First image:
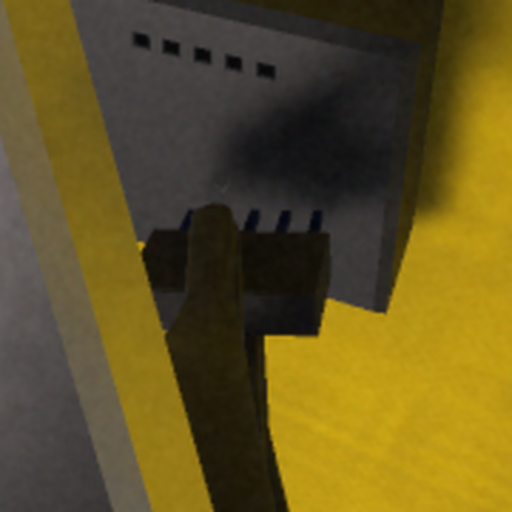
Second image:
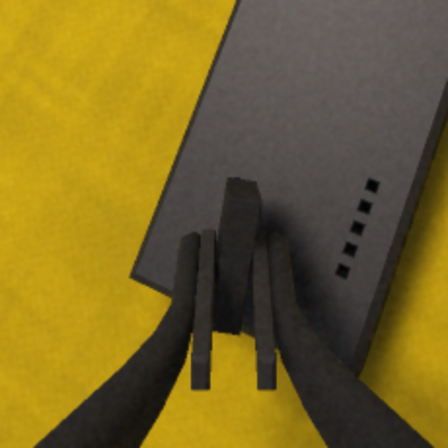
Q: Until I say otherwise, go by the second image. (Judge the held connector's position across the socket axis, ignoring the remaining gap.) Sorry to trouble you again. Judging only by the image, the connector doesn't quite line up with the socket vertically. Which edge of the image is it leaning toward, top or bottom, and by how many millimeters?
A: Top, 0.8 mm
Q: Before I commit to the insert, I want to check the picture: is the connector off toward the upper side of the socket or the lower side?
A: It's off toward the upper side in the picture.
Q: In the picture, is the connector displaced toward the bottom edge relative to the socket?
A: No
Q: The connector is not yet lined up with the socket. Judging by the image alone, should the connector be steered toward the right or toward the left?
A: Toward the right
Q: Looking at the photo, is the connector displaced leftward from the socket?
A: Yes
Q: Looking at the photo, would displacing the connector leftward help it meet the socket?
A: No
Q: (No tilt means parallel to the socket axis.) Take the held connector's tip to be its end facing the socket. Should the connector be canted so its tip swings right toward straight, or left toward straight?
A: Right
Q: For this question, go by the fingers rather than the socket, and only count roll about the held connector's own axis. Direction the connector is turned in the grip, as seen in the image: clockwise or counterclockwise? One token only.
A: clockwise
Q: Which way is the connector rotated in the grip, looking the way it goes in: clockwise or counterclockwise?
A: clockwise
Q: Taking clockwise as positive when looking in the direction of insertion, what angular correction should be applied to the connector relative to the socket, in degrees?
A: 11°
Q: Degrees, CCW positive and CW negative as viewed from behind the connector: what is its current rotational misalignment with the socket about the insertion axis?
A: 11°
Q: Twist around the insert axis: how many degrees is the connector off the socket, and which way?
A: 11°, counterclockwise
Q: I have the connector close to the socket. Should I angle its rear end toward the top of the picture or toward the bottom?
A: Top
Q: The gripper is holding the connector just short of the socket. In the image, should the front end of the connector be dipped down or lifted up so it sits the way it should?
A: down
